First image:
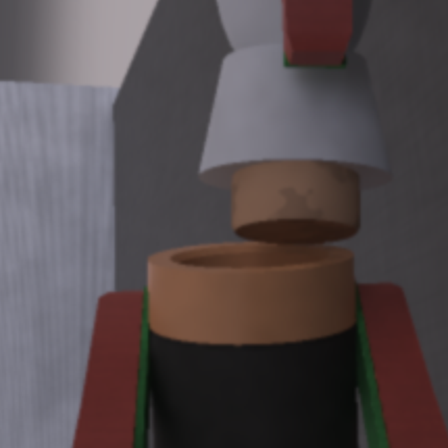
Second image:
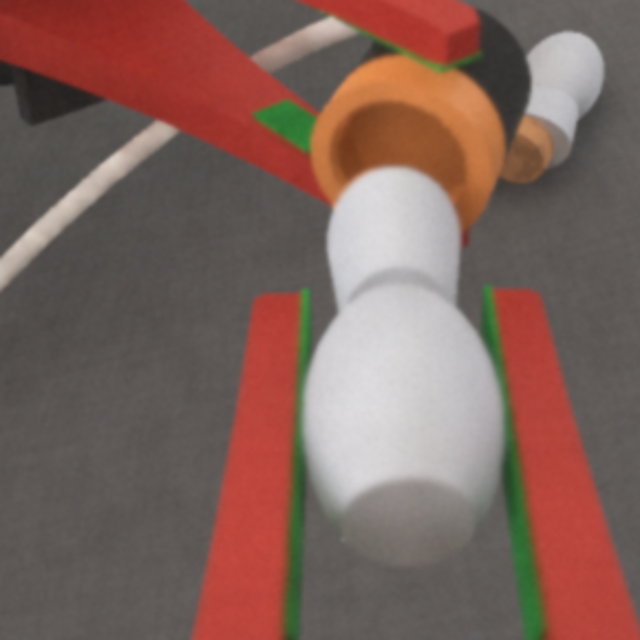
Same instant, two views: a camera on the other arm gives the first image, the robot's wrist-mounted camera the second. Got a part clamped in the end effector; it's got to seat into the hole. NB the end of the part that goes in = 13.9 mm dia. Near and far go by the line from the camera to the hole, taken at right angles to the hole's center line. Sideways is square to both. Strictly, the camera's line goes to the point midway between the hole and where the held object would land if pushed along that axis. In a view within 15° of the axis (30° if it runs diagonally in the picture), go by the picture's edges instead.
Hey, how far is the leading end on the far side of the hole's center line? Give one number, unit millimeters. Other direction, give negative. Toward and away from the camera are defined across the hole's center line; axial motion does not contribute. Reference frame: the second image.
5

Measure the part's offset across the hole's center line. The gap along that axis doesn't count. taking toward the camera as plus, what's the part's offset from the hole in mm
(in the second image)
-5 mm

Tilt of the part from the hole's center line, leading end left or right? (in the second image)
Left
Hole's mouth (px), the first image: (250, 255)
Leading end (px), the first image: (295, 232)
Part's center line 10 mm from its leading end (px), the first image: (295, 143)
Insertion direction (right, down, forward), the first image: [0.03, 1.00, 0.02]
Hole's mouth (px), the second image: (399, 166)
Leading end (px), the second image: (392, 211)
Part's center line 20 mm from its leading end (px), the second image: (398, 330)
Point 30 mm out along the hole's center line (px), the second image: (306, 328)
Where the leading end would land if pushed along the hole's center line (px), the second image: (398, 201)
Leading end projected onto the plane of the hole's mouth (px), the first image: (296, 254)
